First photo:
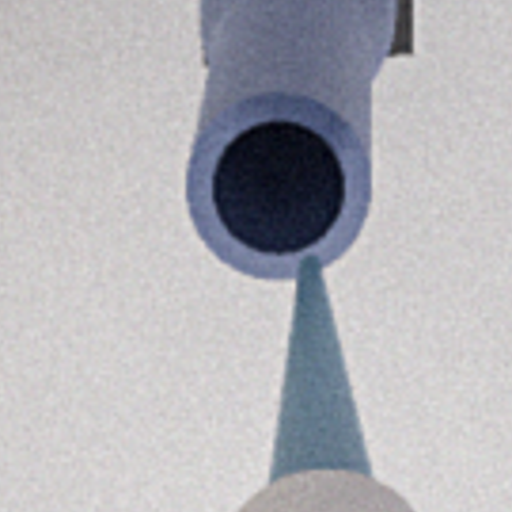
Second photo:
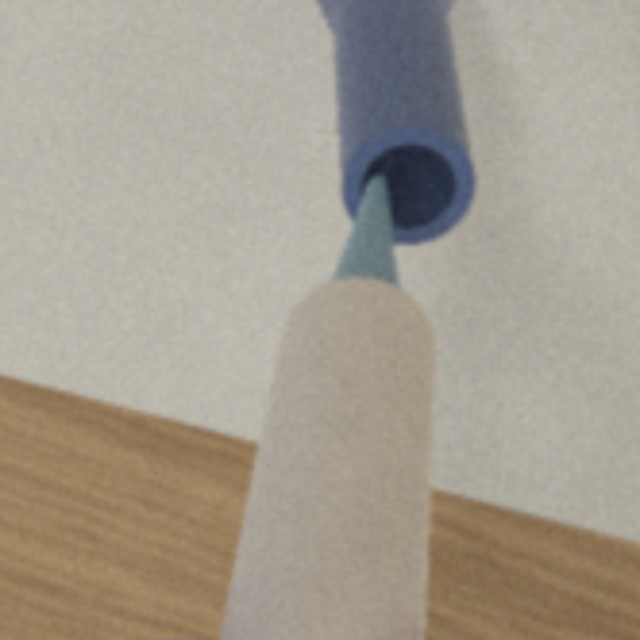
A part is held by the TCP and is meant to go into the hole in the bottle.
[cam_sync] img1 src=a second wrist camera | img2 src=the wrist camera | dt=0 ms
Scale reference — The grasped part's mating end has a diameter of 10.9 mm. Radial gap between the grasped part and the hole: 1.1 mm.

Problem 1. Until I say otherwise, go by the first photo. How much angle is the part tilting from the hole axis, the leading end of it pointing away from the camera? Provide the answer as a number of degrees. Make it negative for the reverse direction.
-9
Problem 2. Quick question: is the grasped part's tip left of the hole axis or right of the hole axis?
right
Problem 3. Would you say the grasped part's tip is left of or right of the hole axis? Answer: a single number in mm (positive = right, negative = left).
4
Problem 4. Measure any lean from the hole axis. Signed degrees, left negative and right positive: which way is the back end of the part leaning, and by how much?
+3°
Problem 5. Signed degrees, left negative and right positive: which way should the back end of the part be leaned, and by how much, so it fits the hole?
-3°
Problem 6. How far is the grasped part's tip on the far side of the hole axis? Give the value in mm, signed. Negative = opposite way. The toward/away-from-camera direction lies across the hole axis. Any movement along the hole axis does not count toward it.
5
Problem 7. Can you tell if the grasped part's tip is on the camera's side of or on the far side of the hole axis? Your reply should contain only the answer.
far side
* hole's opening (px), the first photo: (278,188)
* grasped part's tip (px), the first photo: (310,264)
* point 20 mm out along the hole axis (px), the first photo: (271,250)
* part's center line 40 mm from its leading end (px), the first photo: (320,482)
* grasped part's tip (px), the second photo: (377,184)
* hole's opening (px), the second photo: (408,187)
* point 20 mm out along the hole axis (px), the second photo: (416,261)
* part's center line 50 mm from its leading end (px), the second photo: (358,340)
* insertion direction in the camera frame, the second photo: [0.03, -0.62, 0.78]
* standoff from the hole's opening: 7 mm
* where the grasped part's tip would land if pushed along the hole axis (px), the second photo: (375,159)
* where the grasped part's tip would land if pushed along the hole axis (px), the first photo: (311,243)
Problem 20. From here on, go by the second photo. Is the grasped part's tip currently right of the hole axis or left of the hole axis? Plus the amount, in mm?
left, 4 mm
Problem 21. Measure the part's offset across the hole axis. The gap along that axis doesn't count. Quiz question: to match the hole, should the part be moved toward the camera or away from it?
Away from it
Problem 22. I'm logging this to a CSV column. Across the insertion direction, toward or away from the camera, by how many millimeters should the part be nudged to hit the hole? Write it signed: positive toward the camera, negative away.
-5
